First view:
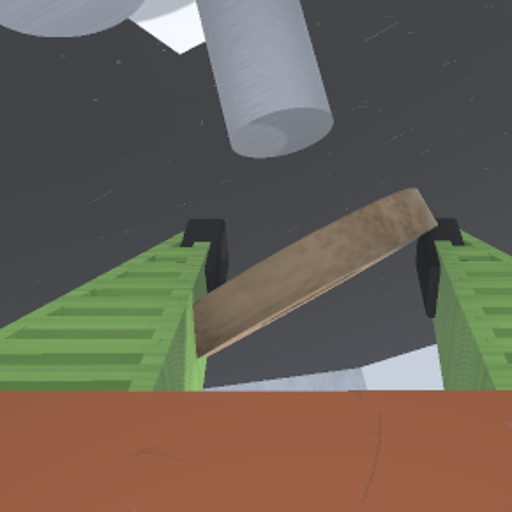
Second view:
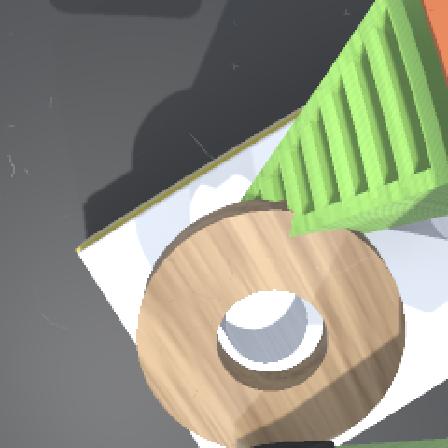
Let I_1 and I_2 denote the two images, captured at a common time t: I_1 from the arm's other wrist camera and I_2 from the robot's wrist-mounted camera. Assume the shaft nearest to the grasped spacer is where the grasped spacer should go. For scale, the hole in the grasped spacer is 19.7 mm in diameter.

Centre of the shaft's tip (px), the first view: x=282, y=134
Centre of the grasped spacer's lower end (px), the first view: x=290, y=260
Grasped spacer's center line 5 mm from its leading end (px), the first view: x=305, y=286
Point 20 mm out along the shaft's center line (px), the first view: x=311, y=244
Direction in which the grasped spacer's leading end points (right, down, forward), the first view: [-0.49, -0.87, 0.06]
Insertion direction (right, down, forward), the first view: [-0.25, -0.94, 0.23]
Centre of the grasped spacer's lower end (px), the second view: x=270, y=324
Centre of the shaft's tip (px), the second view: x=266, y=322
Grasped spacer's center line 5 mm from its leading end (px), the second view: x=271, y=337
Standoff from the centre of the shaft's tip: 2.1 cm
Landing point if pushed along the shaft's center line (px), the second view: x=252, y=306
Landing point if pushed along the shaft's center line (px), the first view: x=261, y=146
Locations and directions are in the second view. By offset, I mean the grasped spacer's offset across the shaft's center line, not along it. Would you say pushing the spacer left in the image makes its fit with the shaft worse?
Yes
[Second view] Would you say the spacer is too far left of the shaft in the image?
Yes
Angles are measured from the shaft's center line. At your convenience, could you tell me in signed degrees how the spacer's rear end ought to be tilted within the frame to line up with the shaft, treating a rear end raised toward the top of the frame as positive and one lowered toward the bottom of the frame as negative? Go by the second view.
+16.4°
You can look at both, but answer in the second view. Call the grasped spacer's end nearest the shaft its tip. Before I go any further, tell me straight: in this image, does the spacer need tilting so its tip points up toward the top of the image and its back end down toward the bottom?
No
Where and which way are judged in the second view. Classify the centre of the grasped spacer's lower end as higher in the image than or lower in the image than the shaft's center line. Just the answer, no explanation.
Higher
